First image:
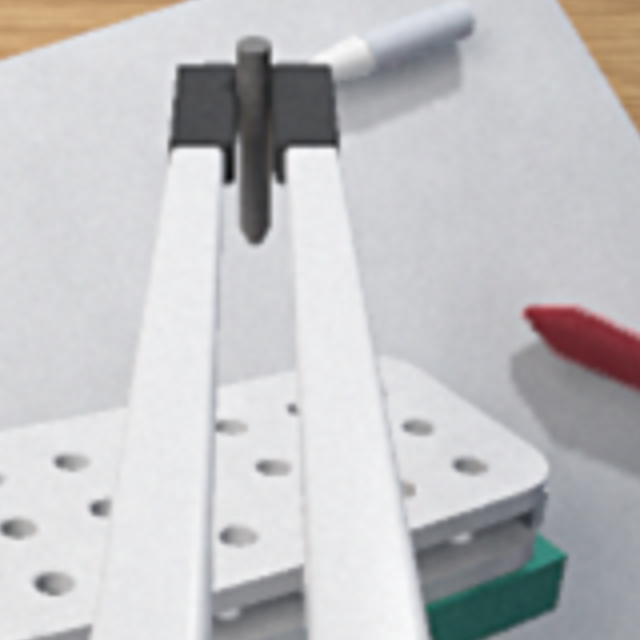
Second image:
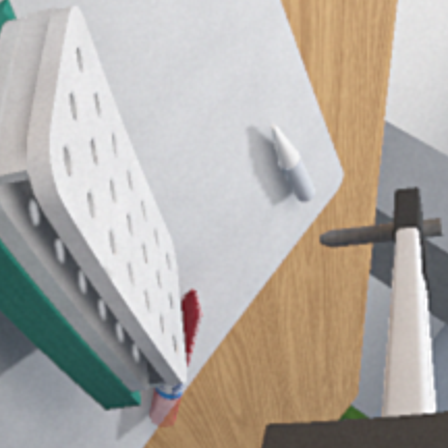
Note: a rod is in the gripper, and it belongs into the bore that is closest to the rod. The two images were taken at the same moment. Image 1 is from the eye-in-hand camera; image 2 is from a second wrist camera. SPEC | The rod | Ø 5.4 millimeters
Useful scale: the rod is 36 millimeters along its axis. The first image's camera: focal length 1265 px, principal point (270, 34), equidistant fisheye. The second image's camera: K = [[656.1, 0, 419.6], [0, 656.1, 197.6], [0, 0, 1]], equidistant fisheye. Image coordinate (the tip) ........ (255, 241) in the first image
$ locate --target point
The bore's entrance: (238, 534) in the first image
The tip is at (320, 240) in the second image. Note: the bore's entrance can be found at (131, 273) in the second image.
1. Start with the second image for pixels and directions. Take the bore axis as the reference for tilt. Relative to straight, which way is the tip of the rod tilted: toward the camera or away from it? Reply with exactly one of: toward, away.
away
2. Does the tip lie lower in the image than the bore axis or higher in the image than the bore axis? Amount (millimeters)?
0.0 mm
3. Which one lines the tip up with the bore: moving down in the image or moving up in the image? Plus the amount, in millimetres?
0.0 mm
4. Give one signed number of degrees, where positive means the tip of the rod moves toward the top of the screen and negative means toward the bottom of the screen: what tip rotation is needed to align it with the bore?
-4
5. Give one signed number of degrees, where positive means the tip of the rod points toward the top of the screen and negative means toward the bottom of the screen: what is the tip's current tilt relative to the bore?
4
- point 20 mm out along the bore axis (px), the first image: (243, 441)
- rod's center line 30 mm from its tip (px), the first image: (253, 80)
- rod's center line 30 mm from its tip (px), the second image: (421, 229)
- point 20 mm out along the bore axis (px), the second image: (195, 262)
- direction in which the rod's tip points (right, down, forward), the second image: [-0.99, 0.11, 0.04]
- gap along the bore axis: 57.6 mm
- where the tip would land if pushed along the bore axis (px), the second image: (132, 273)
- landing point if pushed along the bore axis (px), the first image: (240, 532)
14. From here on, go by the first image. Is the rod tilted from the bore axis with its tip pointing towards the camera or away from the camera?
away
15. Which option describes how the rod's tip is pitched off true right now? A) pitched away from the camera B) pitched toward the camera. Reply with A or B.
A
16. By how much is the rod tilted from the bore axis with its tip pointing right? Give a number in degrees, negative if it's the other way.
3
